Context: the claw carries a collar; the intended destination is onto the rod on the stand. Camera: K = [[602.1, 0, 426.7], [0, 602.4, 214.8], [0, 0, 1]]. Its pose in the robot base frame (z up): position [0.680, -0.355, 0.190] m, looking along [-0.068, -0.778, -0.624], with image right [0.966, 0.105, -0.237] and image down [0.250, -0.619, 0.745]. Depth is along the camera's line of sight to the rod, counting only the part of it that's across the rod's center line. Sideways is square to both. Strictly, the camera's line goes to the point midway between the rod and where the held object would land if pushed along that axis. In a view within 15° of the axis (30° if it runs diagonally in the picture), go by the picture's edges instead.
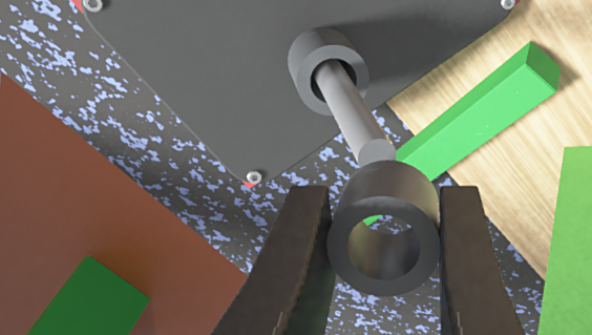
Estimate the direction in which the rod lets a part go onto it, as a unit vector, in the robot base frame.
[-0.49, -0.34, -0.80]
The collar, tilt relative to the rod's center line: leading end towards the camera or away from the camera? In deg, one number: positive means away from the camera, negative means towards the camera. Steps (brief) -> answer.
Leading end at (389, 205)
10 mm back along its center line: (386, 226)
If it were straight, that would be at (403, 230)
The difference has a component of 9.9 px towards the camera
At about 4.08 px/mm, that's 9.9 / 4.08 = 2.4 mm
Its rear end leans asin(2.4 / 10) = 14° that way, so its leading end points away from the camera
Answer: 14
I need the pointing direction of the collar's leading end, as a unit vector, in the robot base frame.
[-0.17, -0.44, -0.88]
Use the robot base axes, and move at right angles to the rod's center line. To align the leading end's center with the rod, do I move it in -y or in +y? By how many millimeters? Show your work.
Move right ≈ 2.7 mm, along [0.72, 0.36, -0.59]
Move away from the camera ≈ -6.2 mm, along [0.49, -0.87, 0.07]
y: 2.7 × 0.36 + -6.2 × -0.87 = 6.4 mm
Answer: +y, 6.4 mm
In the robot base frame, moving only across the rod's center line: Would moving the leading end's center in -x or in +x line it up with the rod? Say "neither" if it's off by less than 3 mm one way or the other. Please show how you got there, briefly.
Move right ≈ 2.7 mm, along [0.72, 0.36, -0.59]
Move away from the camera ≈ -6.2 mm, along [0.49, -0.87, 0.07]
x: 2.7 × 0.72 + -6.2 × 0.49 = -1.1 mm
Answer: neither
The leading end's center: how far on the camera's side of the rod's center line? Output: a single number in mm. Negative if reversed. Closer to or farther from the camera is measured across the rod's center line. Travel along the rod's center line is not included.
-6.2
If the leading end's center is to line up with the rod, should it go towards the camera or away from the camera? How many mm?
towards, 6.2 mm
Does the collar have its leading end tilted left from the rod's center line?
no
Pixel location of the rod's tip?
(377, 157)
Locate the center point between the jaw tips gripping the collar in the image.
(386, 230)
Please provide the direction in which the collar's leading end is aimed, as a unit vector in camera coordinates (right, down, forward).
[0.00, -0.42, 0.91]
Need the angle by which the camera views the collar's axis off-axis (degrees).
24°
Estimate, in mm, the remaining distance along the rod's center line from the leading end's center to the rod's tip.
9.6 mm
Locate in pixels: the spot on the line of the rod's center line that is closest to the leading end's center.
(389, 177)
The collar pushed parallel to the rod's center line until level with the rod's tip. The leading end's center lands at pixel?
(378, 184)
